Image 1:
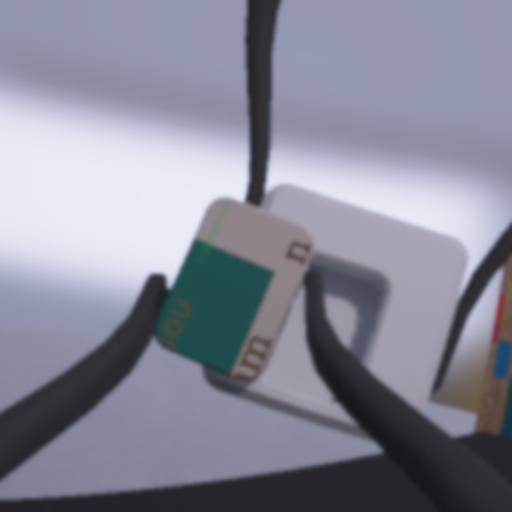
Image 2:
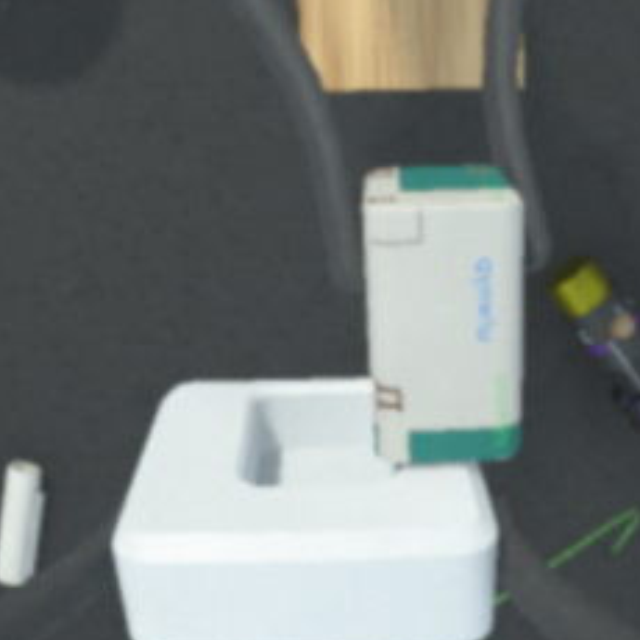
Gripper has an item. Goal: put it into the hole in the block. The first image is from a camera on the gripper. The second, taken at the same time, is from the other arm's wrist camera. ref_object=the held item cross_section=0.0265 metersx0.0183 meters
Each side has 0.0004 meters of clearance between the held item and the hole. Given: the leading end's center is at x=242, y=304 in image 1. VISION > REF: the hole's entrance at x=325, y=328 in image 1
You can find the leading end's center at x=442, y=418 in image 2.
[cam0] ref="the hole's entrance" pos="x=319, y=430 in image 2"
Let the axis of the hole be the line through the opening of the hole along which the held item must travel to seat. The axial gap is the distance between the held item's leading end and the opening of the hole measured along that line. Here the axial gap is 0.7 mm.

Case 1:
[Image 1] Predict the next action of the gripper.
Tilt the item's back end 2° up in the image, pivoting on its leading end. Roll it 3° counterclockwise, as seen from its back end. Shift the item 16.2 mm right and 4.6 mm down in the image. Then push it straight in.
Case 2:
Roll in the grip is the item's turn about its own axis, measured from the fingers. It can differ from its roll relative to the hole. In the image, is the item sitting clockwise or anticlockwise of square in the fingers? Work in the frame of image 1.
clockwise
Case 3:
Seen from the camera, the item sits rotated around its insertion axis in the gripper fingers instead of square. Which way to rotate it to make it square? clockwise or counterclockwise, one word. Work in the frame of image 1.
counterclockwise
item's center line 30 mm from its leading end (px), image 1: x=234, y=288
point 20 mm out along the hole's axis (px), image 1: x=331, y=317
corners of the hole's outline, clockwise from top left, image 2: x=255, y=389, x=384, y=385, x=397, y=480, x=239, y=484
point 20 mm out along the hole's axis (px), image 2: x=313, y=290
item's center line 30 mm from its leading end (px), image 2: x=438, y=201
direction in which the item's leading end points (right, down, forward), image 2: [0.03, 0.96, 0.28]
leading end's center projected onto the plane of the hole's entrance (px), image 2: x=442, y=423
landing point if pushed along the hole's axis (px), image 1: x=242, y=305
